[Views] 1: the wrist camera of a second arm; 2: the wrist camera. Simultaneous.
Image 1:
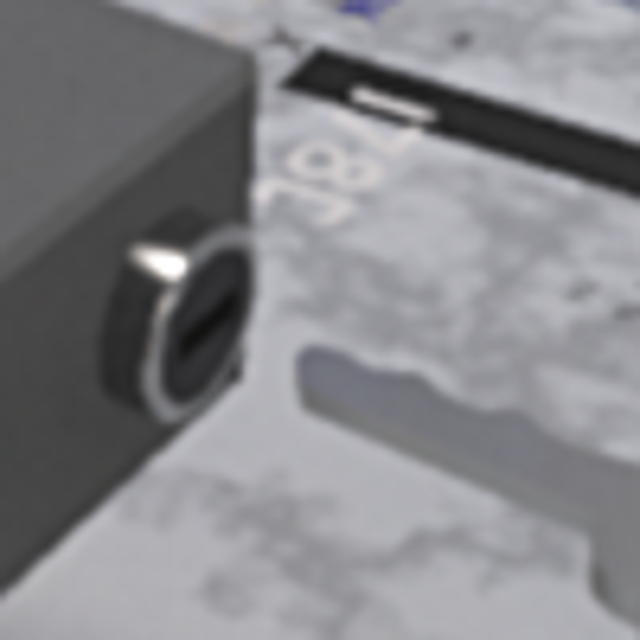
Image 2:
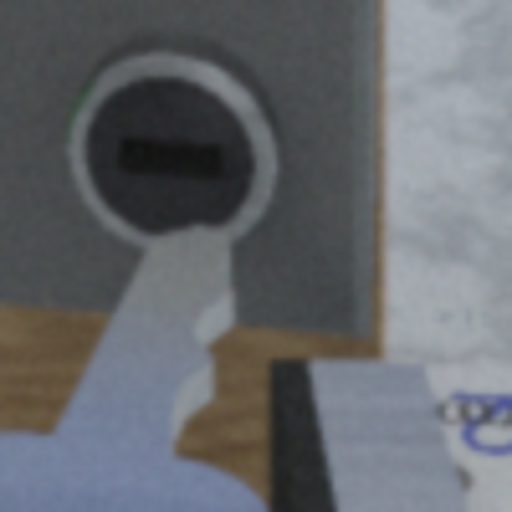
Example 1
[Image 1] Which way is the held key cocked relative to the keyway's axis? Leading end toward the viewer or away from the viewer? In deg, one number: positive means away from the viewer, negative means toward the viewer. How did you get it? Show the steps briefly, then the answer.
If it were straight, the held key would be seen about 67° from end-on
It's seen about 61° from end-on
Its rear end leans 67 - 61 = 6° toward the viewer, so its leading end points away from the viewer
So: 6

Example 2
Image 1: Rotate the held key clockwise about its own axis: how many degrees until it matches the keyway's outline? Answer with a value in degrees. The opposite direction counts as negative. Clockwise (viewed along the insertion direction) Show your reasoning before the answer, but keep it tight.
Across its leading end, its midline runs from [302, 375] to [302, 349]
Matched to the keyway, that would run from [302, 375] to [302, 349]
So it's rolled about 0°
So: 0

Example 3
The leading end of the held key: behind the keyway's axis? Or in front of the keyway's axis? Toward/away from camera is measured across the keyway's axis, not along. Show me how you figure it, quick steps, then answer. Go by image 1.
Image 1: leading end at [302, 362], keyway at [206, 325]
Image 2: leading end at [213, 244], keyway at [169, 157]
Let g be the gap along the axis, d the offset away from image 1's camera, and s the offset downward in image 1
s ≈ -0.1 mm
In image 1 it looks 8.6 mm out along the axis: 0.91 g + 0.42 d = 8.6
In image 2 it looks 5.1 mm across the axis (right is positive): 0.91 d - 0.43 s = 5.1
Solving: g = 6.9 mm, d = 5.6 mm
So: behind
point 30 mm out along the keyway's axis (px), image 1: [521, 453]
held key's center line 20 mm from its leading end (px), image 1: [499, 447]
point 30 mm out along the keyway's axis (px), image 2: [114, 362]
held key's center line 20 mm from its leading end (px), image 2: [157, 372]
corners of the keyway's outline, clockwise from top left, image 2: [116, 136], [221, 143], [221, 179], [117, 171]
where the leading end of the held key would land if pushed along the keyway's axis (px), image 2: [222, 202]
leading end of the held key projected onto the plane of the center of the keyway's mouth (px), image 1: [233, 334]

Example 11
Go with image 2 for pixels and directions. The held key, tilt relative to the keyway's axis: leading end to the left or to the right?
right

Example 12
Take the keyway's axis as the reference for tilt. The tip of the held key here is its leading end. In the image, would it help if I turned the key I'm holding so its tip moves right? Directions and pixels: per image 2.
No
